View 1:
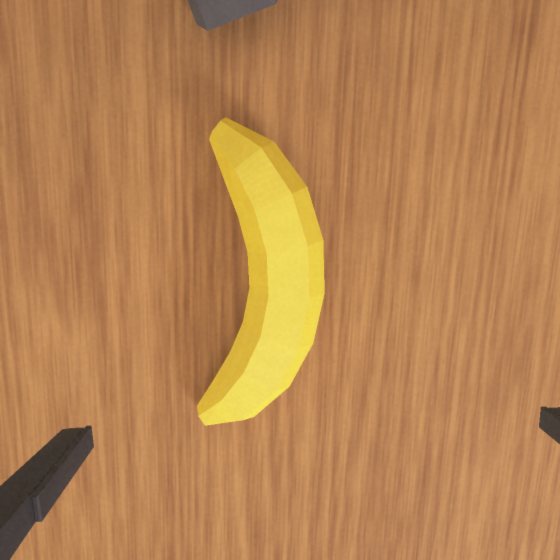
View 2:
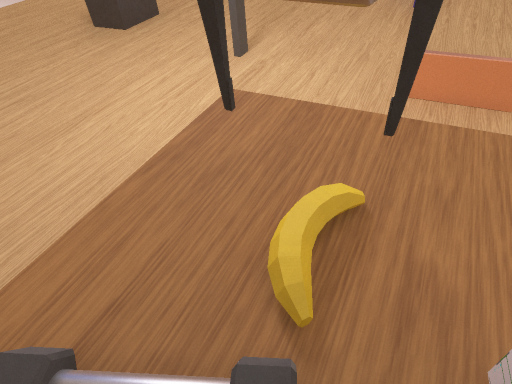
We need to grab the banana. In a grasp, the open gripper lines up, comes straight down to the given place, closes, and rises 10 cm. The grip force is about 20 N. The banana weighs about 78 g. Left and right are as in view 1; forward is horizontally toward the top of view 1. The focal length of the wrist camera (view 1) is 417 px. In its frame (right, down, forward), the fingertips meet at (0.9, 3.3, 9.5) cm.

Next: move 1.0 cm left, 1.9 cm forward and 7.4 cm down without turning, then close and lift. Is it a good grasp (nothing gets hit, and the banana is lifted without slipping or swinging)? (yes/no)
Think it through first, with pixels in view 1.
Open fingertips: (140, 285) and (400, 277)
Their height above the table: 3.4 cm
Way in: clear.
Between the pads: nothing. They close 0.5 cm short of it.
Answer: no
